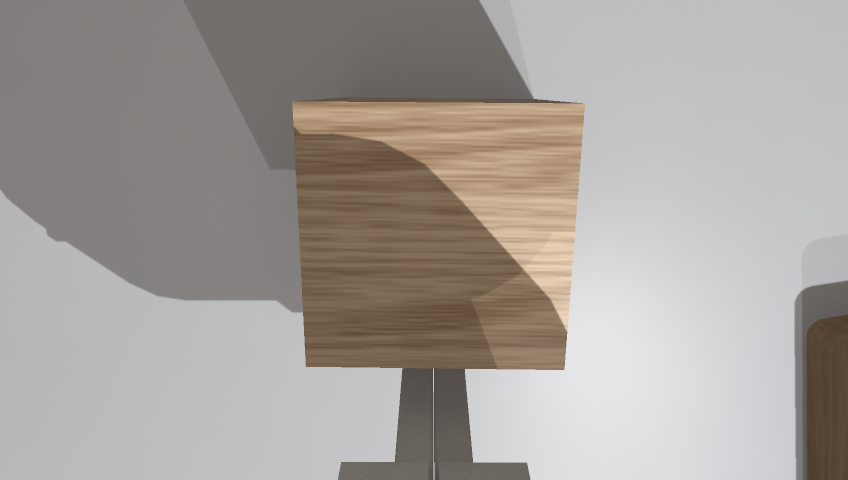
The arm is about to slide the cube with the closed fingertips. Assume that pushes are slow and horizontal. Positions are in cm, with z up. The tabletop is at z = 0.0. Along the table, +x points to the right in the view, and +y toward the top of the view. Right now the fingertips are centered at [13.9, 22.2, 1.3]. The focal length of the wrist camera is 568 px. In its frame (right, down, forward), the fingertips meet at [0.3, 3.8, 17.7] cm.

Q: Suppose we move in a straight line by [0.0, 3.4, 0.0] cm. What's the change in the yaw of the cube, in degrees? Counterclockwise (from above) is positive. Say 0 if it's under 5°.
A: 0
